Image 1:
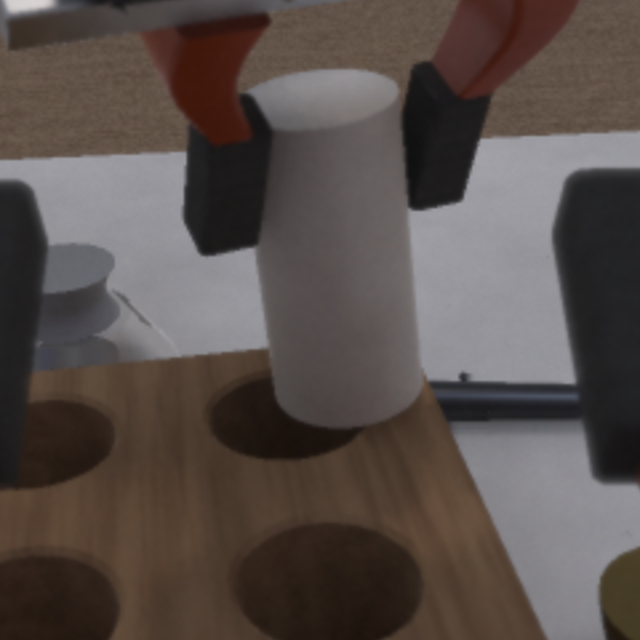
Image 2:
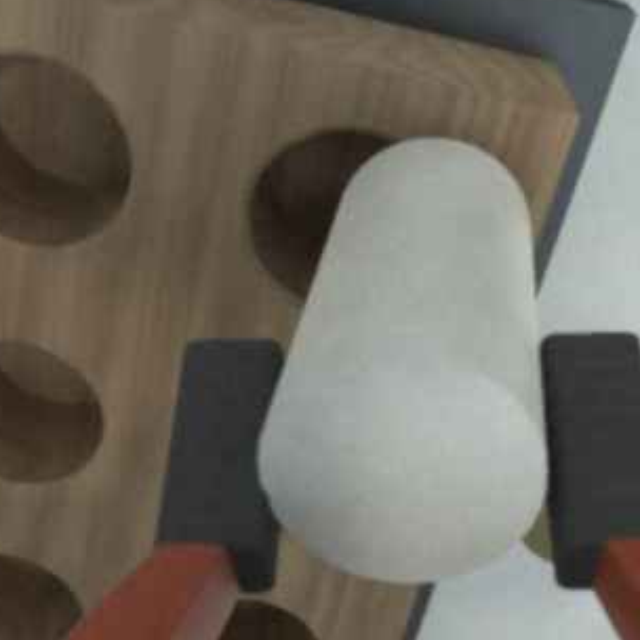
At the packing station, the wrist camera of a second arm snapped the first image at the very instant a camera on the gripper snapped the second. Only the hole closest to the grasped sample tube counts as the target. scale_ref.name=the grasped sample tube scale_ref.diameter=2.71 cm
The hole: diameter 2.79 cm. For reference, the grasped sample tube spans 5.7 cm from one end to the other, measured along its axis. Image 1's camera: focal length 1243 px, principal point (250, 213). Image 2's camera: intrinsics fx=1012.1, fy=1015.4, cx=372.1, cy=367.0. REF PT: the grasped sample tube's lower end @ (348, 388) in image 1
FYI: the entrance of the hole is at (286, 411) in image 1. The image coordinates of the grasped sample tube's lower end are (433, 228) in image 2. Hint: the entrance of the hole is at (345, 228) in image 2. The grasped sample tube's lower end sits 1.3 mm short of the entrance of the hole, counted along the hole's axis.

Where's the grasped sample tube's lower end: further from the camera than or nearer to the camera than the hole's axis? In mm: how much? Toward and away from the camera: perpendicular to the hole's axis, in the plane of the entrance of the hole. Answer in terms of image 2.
Nearer, 1 mm
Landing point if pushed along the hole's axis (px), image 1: (349, 394)

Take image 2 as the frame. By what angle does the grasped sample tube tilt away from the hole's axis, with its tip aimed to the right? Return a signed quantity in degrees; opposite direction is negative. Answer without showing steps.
5

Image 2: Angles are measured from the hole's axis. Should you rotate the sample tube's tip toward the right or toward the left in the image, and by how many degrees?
Toward the left, 5°
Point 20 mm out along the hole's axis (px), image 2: (337, 292)
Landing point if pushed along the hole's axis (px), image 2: (432, 225)
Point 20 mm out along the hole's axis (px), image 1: (281, 314)
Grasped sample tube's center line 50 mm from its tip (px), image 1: (320, 137)
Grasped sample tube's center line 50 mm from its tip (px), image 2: (406, 431)

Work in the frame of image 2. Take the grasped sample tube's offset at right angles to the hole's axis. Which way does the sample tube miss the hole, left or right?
right

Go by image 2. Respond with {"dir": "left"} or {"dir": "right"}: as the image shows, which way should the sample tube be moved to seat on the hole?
{"dir": "left"}
